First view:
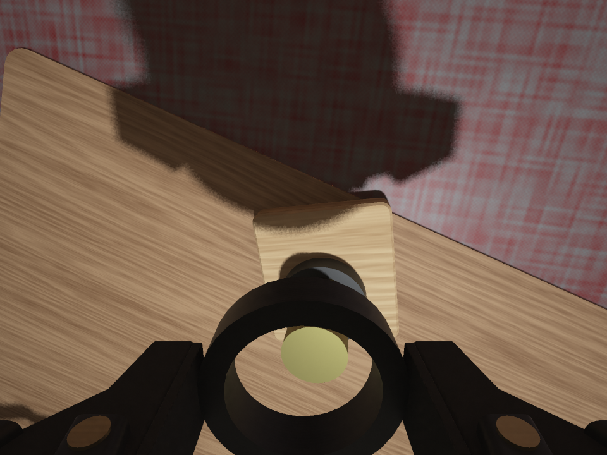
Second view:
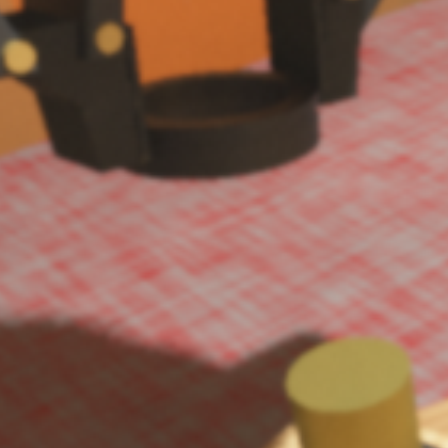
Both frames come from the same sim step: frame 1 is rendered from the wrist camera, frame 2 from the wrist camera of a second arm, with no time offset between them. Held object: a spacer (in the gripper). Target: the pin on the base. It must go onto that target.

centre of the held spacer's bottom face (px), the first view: (303, 360)
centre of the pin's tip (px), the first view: (314, 355)
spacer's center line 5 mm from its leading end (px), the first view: (303, 377)
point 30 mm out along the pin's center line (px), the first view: (301, 434)
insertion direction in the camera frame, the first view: [0.14, -0.32, 0.94]
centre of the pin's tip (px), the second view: (349, 372)
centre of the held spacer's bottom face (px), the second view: (218, 146)
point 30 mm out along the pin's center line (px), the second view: (324, 231)
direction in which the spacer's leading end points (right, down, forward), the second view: [0.02, 0.94, 0.33]
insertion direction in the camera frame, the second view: [0.07, 0.89, 0.45]
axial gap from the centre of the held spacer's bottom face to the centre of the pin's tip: 37.9 mm
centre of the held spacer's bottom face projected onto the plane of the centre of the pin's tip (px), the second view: (253, 317)
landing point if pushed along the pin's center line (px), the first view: (320, 276)
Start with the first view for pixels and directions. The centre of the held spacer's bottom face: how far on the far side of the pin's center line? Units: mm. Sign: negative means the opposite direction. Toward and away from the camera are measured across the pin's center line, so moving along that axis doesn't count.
-29.8
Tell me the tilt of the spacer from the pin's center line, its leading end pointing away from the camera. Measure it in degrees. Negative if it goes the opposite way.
3.7
